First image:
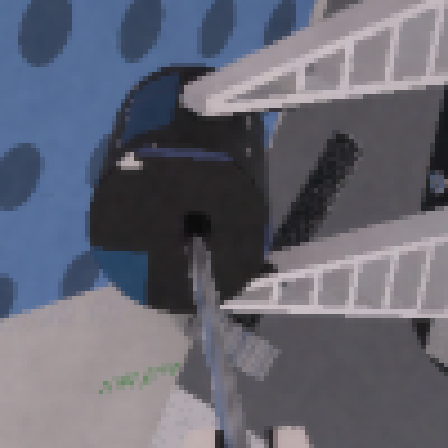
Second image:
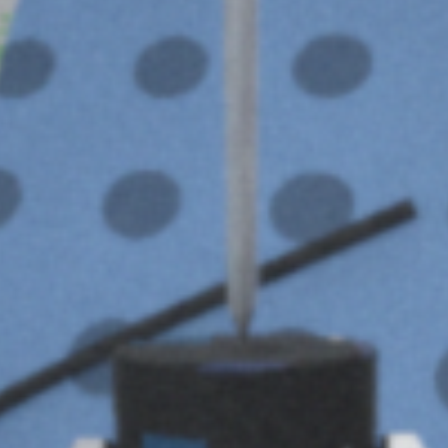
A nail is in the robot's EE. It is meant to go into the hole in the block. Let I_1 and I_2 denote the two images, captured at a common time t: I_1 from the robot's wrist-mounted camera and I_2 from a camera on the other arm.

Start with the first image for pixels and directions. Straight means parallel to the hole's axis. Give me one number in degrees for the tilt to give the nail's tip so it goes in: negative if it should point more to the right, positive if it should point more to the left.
-7°
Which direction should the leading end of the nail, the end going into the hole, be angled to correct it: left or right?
right
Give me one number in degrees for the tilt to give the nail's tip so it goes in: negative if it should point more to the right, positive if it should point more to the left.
-7°
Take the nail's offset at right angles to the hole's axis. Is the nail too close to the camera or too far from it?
Too far
